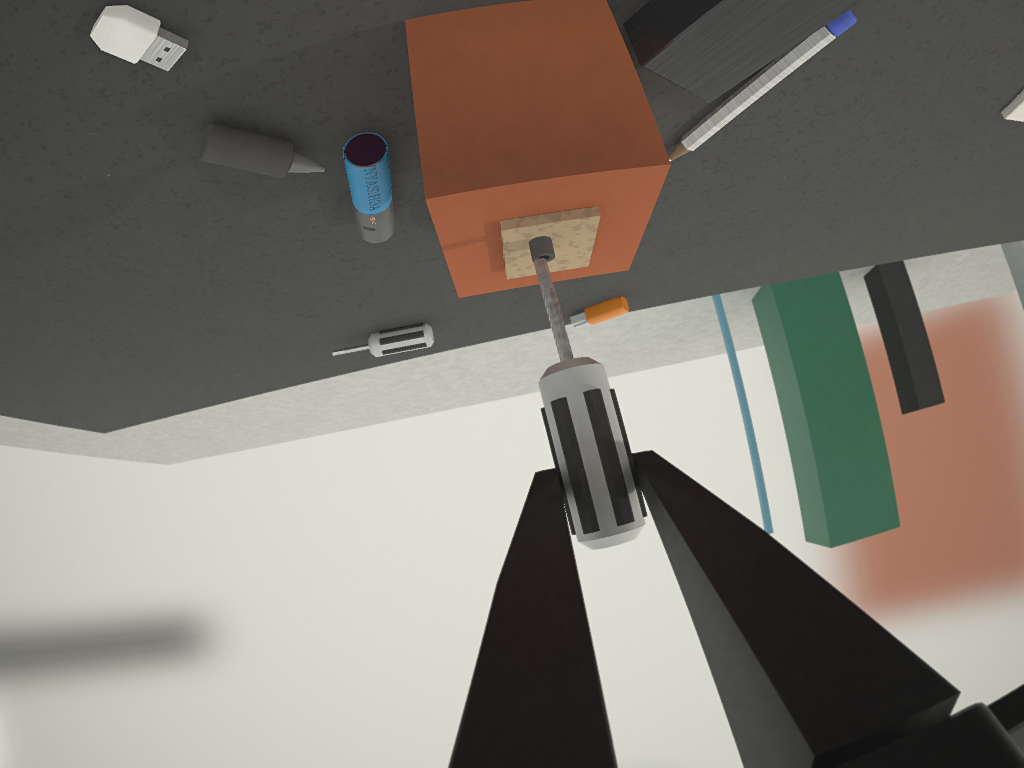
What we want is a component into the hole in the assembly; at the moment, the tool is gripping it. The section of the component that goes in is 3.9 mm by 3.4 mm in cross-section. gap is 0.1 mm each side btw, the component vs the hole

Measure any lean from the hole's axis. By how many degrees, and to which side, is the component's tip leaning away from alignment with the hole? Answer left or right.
4 degrees, left
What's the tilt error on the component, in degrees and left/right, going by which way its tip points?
4° left
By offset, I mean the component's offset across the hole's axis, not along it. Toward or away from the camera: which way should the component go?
Away from the camera
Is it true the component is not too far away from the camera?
Yes
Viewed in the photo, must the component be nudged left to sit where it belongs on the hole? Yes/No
No
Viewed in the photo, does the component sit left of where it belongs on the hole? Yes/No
Yes
